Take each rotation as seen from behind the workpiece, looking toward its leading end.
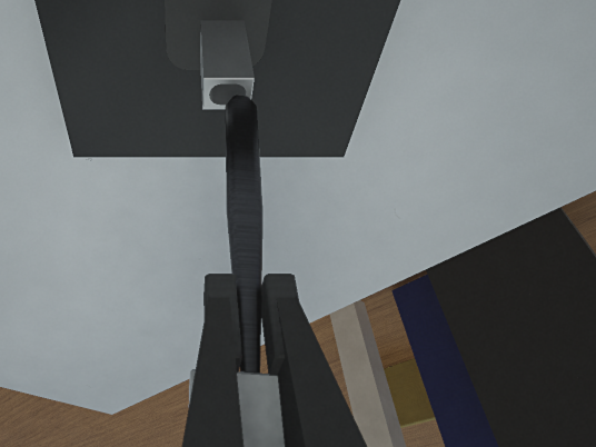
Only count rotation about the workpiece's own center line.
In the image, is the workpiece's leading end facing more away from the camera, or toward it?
away

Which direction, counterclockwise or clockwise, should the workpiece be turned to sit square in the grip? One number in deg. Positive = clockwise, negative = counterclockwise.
-6

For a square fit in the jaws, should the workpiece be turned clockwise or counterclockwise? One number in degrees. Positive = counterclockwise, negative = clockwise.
6
